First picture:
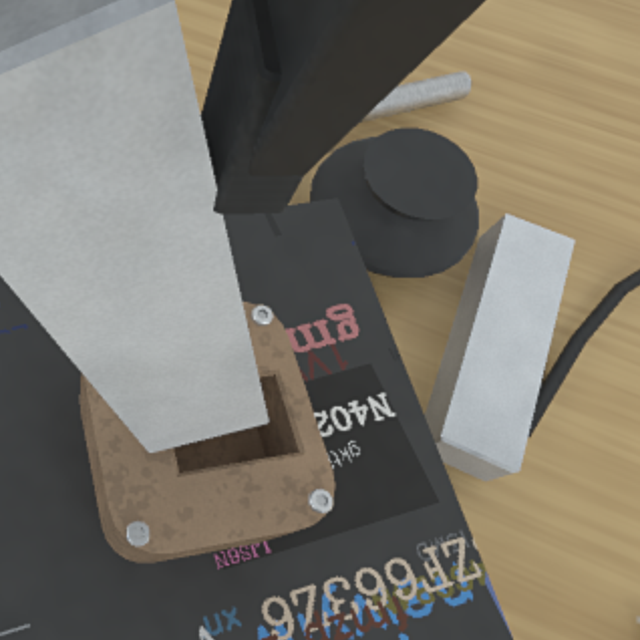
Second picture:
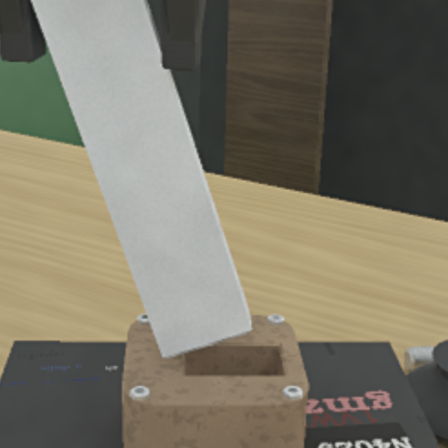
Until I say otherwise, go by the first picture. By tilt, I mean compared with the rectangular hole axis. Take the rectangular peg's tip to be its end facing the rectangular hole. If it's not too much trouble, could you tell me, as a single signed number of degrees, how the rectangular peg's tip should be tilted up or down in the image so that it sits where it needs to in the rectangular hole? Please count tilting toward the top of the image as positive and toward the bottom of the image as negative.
+4°
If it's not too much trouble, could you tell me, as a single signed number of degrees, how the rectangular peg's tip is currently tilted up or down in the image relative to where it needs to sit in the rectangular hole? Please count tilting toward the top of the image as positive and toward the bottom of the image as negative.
-4°
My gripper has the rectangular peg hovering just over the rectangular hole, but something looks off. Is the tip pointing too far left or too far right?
Too far right.
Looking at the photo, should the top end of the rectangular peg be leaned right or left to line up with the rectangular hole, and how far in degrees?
Right, 20°
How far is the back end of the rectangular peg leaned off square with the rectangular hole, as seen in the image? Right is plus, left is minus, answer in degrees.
-20°
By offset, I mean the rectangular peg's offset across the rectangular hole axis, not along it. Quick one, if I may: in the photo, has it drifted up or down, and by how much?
Up, 3 mm
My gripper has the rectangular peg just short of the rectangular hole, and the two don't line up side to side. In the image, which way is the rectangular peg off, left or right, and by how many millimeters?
Left, 8 mm
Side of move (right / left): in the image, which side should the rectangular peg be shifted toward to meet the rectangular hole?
Right
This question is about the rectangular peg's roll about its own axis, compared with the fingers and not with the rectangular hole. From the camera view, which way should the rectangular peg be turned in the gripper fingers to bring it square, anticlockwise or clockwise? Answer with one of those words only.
clockwise
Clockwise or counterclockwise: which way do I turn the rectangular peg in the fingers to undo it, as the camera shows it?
clockwise
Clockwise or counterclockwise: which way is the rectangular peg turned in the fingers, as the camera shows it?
counterclockwise
